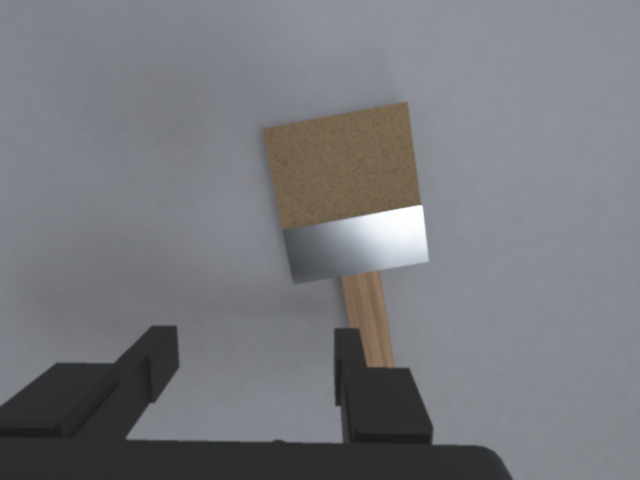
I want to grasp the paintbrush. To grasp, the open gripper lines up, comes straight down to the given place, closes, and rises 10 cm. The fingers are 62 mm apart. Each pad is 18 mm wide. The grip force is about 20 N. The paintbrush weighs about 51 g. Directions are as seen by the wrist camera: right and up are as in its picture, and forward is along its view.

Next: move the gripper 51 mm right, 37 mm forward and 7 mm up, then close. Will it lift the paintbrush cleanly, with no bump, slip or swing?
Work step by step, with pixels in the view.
Open fingertips: [309, 311] and [435, 313]
Their height above the table: 5 mm
Way in: clear.
The fingers overlap it by 7 mm from their tips.
Width at the pads: 21 mm
Once gripped, the pads press on it head-on.
Weight: about 51 g
Center of mass: [355, 248], 33 mm horizontally from the middle of where it's gripped
The pads can hold that.
Answer: Yes.

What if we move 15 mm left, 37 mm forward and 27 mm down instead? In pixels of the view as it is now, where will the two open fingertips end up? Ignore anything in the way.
[175, 381] and [301, 383]

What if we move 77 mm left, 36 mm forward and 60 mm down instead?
[47, 449] and [173, 451]

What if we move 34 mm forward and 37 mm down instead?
[203, 403] and [331, 405]

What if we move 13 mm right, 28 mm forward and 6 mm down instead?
[228, 343] and [360, 345]
